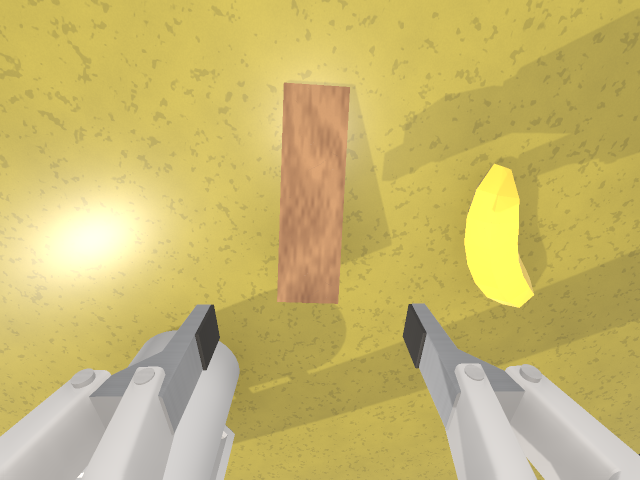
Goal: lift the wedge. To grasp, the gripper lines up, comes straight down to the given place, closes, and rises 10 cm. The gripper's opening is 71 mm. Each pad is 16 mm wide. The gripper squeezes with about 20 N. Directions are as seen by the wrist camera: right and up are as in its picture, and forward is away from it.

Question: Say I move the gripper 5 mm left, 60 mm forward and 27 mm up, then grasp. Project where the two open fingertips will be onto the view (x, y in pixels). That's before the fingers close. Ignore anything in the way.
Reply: [246, 245] and [366, 245]

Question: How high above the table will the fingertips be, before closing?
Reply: 22 mm

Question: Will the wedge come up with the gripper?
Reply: Yes
